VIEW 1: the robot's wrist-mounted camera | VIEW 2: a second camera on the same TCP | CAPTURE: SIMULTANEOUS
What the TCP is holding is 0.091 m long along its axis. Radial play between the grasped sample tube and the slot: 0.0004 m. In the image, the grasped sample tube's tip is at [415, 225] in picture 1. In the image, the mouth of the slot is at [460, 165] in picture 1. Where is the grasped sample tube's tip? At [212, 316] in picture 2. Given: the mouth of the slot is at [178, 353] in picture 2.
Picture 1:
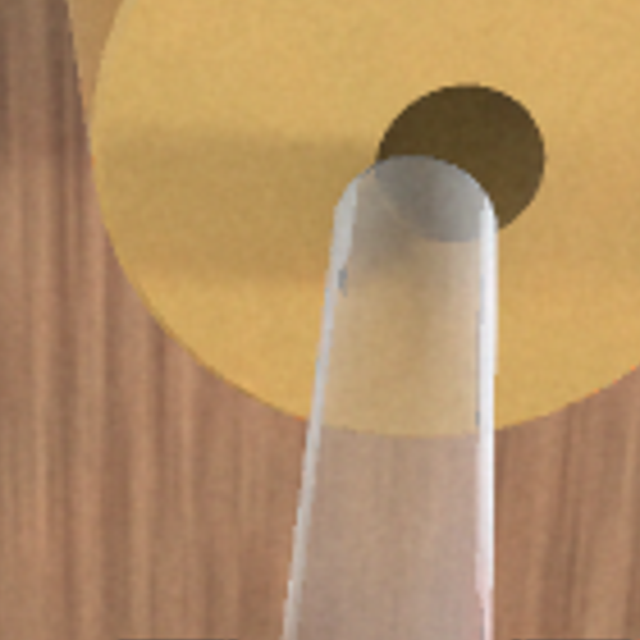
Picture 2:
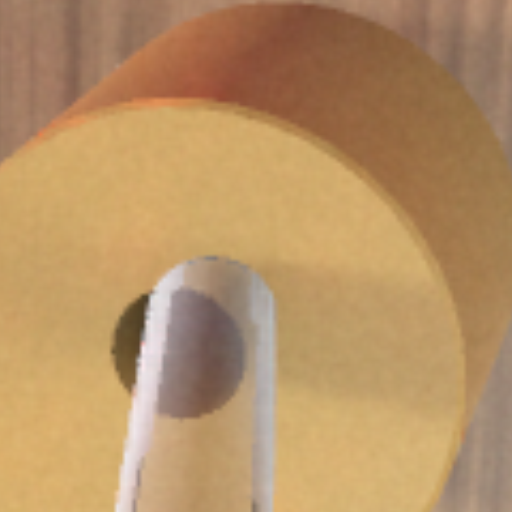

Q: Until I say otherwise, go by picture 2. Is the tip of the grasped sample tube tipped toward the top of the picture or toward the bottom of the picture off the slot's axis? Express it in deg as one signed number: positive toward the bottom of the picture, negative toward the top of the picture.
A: -2
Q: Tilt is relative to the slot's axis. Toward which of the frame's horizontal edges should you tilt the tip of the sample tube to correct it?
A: Toward the bottom edge
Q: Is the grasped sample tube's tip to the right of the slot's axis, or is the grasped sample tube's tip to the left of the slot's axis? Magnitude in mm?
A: Right, 3.4 mm
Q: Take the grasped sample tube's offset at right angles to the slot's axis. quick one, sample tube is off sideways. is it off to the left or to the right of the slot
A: to the right
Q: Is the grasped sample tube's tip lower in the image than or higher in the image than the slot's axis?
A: Higher
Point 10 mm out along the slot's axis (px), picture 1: [485, 228]
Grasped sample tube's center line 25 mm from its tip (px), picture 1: [404, 389]
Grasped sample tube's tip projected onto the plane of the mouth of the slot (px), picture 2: [215, 312]
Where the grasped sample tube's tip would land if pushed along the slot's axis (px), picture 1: [412, 218]
